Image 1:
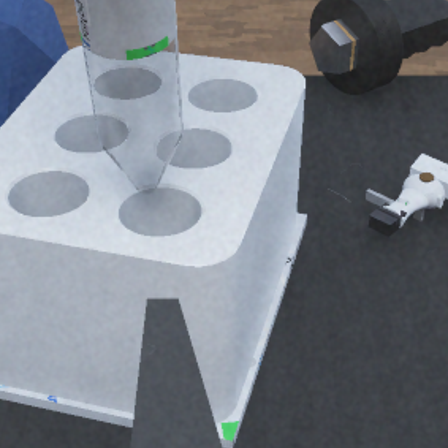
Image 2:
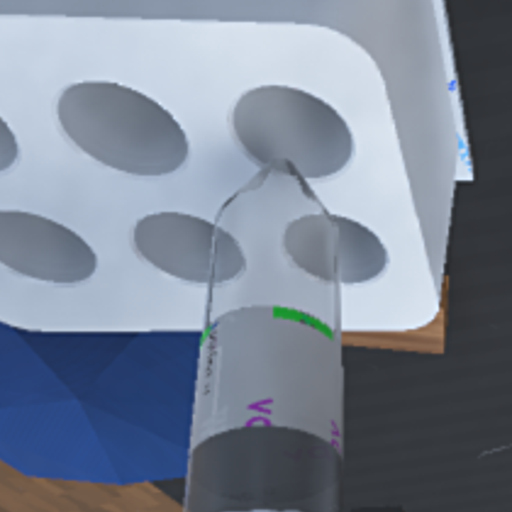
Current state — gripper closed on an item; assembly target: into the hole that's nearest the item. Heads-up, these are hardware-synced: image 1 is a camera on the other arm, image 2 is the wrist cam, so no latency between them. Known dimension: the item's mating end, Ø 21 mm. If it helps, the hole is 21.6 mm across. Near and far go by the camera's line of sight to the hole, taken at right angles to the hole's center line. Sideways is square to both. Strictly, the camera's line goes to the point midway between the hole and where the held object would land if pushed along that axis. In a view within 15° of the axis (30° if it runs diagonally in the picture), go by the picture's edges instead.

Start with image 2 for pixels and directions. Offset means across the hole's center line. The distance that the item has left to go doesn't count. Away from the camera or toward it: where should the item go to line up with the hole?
Toward it
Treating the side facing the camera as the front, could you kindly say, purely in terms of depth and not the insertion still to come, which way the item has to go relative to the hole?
Toward the front
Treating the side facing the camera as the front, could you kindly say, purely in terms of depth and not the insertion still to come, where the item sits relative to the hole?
Behind it
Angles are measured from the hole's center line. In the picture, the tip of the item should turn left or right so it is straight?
right
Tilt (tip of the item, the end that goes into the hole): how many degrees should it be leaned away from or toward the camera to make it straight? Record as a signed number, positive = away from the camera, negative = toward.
-6°
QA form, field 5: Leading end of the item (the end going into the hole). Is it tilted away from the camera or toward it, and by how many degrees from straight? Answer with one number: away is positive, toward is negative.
6°
